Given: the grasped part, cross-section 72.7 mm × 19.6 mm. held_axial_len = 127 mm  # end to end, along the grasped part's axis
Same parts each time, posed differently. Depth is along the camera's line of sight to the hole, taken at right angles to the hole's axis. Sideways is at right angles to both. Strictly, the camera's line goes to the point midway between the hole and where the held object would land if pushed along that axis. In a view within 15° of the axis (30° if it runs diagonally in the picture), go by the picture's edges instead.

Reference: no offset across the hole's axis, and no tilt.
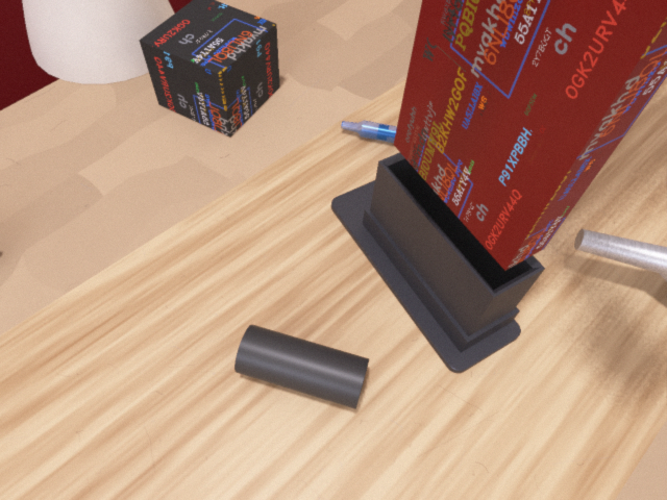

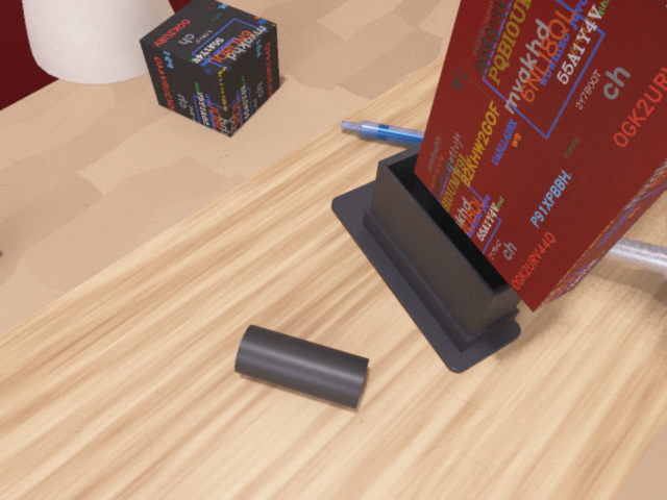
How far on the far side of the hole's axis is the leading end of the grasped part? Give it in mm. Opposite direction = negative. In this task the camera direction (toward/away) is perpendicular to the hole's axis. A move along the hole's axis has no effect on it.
-12.1

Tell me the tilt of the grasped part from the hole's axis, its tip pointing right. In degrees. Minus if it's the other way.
0

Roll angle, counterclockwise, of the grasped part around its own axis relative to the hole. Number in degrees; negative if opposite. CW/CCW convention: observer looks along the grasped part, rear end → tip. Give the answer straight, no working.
-1

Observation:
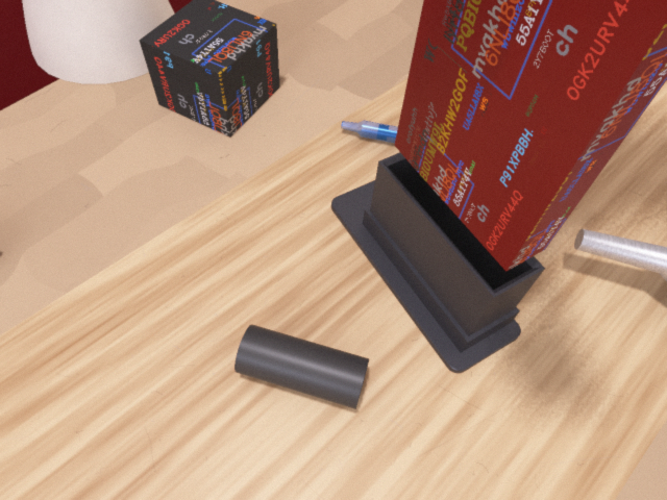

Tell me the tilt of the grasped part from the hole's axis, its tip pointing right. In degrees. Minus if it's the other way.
0

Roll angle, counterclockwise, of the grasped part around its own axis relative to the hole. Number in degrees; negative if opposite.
0

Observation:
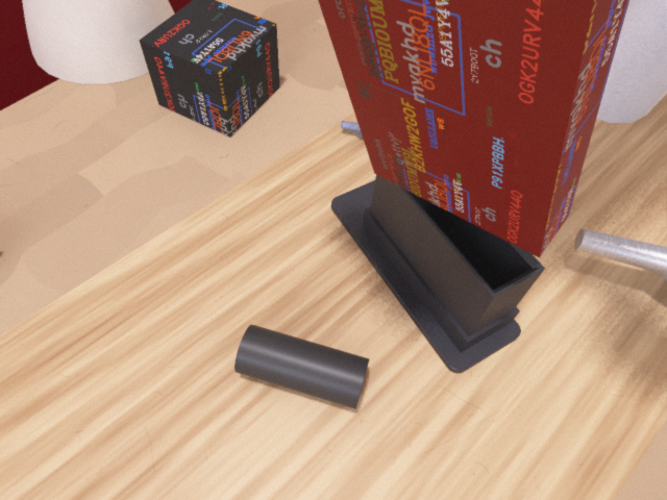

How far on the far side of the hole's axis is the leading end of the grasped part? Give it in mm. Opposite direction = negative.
-7.7

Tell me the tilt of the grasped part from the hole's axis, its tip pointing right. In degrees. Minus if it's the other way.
+14

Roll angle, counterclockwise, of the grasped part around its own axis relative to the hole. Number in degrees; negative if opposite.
+19

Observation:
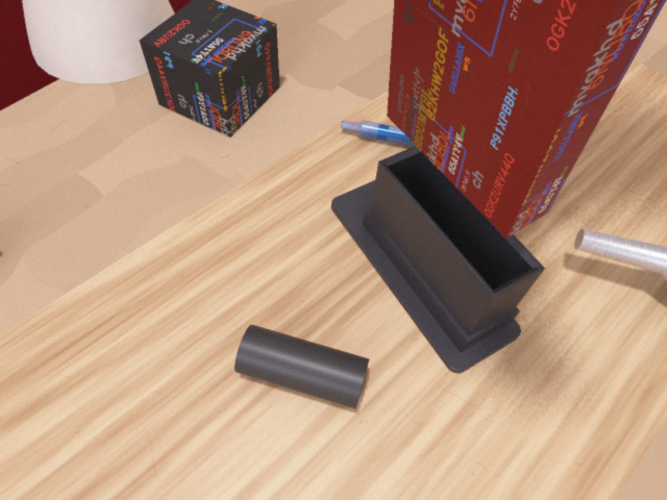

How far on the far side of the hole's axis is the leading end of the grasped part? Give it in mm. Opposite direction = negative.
+3.6

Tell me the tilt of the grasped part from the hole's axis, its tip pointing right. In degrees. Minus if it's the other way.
+4

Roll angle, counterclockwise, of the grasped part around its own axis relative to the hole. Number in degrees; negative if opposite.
+1

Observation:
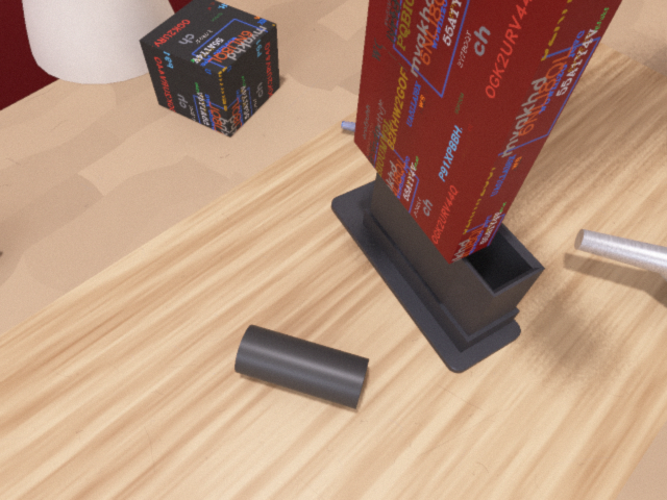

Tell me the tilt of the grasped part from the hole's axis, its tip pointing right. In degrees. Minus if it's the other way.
0

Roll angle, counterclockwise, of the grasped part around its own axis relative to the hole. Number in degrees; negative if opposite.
-2

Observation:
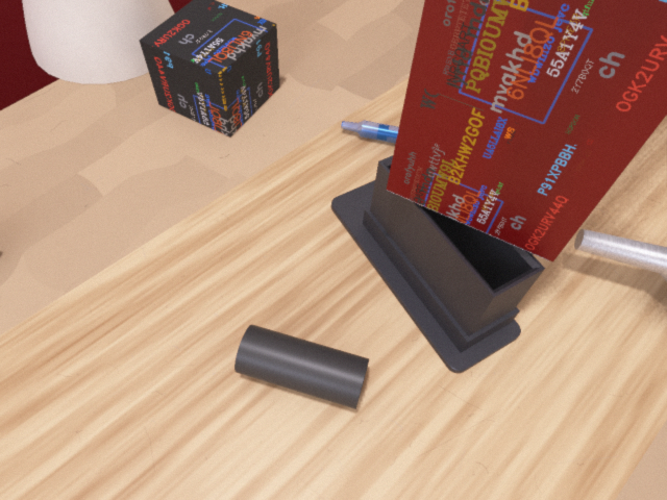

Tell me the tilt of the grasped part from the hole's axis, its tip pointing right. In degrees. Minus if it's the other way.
0

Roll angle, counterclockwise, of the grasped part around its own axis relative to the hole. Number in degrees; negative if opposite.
+31

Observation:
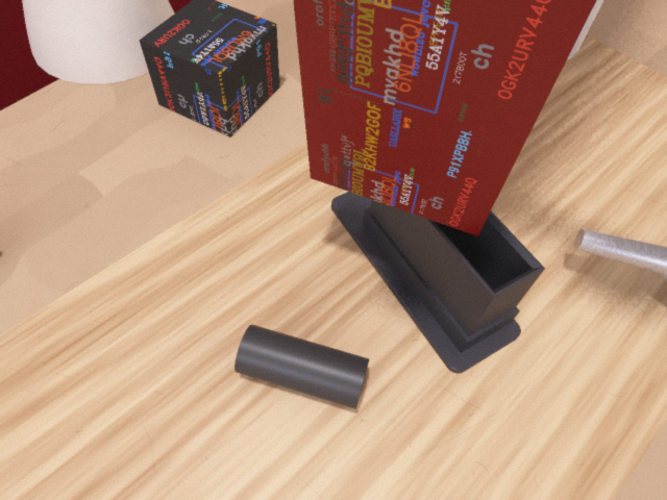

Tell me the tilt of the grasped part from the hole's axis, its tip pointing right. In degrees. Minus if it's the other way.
+1

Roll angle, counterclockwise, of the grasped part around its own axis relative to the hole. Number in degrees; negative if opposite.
+37
